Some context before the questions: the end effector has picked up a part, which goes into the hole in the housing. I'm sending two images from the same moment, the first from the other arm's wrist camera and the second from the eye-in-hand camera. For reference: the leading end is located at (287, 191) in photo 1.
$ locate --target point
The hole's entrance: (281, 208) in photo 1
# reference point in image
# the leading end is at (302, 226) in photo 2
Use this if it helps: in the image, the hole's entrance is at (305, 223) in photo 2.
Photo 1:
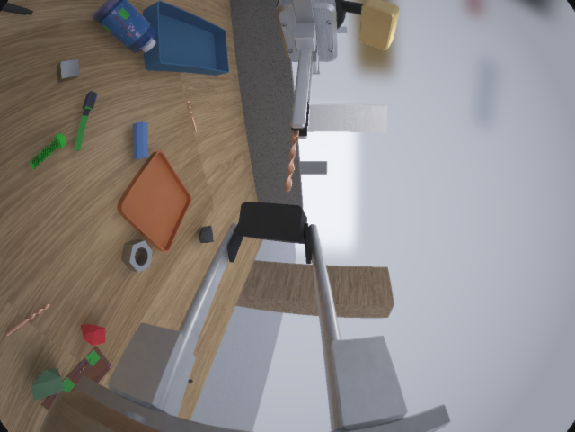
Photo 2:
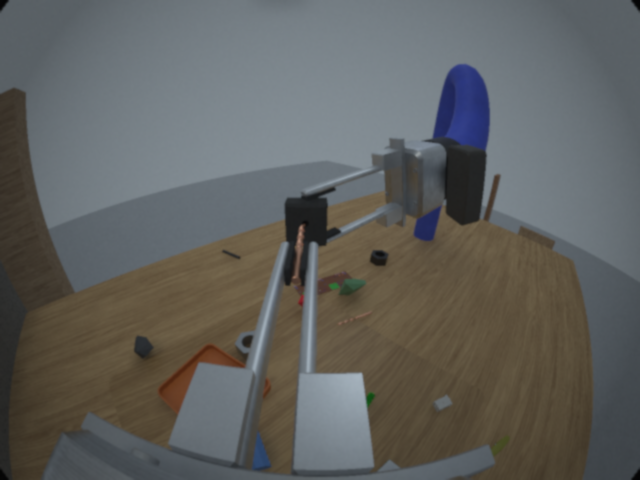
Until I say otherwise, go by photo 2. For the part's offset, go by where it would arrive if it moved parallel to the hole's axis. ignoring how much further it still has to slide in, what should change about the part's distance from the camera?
make it farther
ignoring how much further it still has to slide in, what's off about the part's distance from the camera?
it's too close
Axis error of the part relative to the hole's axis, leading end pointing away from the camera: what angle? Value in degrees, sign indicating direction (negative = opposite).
1
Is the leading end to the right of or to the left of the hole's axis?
Left
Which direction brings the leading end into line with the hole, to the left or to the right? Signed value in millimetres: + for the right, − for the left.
1.9
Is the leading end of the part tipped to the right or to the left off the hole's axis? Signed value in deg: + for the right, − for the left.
-1
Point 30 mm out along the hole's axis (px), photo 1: (287, 161)
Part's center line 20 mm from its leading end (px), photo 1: (292, 160)
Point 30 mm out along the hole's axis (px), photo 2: (303, 241)
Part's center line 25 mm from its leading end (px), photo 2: (300, 241)
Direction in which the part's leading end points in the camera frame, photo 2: [-0.02, -0.40, 0.92]
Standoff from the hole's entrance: 11.2 mm
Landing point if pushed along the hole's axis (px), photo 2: (303, 220)
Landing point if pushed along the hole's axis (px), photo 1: (285, 209)
